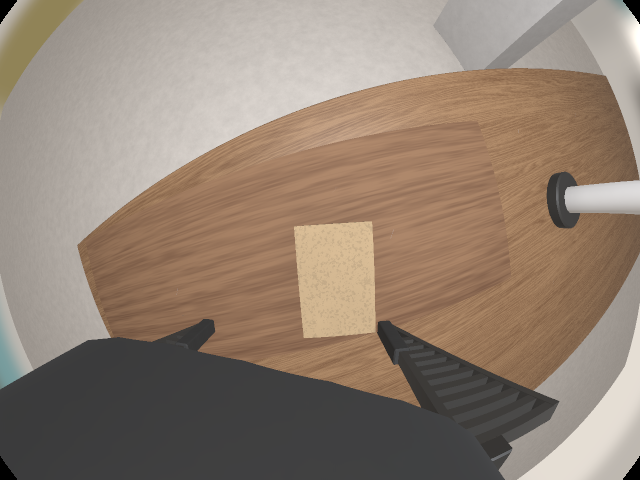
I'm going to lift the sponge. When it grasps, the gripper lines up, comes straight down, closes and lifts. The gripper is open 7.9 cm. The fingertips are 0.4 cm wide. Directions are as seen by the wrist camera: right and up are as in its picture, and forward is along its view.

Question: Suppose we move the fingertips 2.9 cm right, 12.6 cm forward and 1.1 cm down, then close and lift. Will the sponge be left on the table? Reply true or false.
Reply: false

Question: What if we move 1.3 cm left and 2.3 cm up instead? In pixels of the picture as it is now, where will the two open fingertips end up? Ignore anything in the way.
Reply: [188, 278] and [350, 280]

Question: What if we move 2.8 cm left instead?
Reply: [169, 319] and [317, 329]

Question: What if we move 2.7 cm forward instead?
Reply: [233, 310] and [366, 311]

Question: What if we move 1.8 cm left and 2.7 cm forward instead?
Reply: [206, 308] and [335, 312]
